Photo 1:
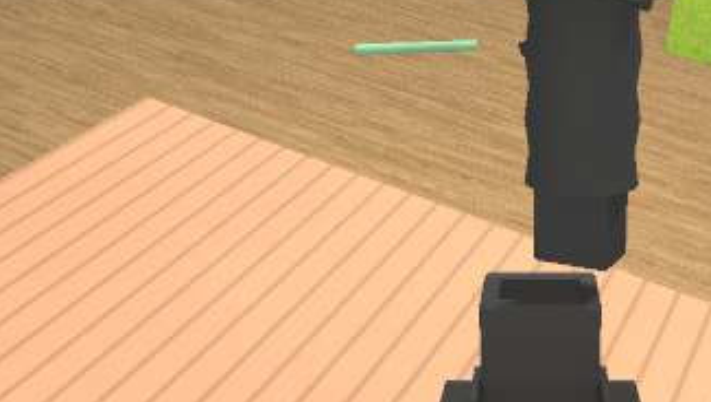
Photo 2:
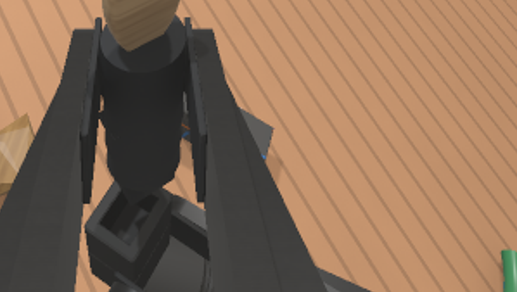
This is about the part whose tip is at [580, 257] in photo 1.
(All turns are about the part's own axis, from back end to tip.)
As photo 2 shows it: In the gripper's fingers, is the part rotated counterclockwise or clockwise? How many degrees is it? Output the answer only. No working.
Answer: 31° counterclockwise
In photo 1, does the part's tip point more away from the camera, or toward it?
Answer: Away
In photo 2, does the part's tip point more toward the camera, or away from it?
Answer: Away
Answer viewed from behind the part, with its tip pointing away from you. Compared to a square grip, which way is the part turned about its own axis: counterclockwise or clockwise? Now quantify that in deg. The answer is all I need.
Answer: 31° counterclockwise
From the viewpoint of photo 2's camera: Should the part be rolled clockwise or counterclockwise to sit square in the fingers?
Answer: Clockwise
